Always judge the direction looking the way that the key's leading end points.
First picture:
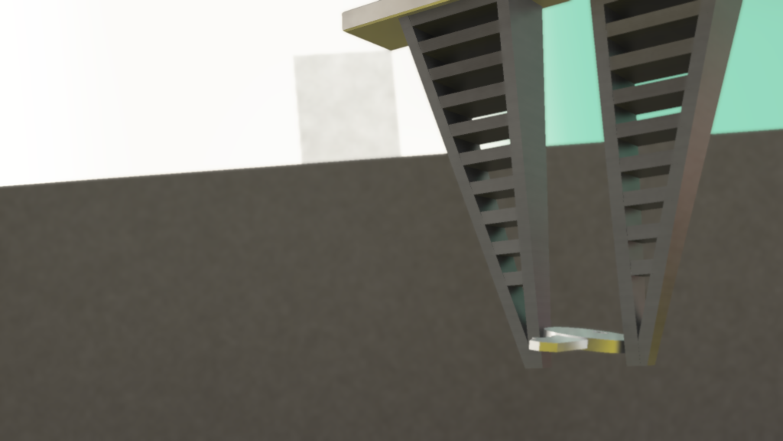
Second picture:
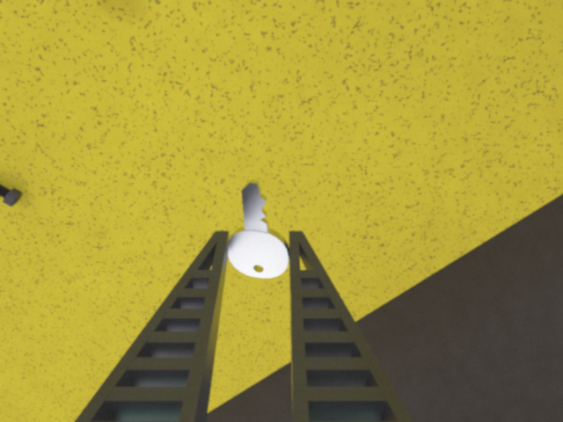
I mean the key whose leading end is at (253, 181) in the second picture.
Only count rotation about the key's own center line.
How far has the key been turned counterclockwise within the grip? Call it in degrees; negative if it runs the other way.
11
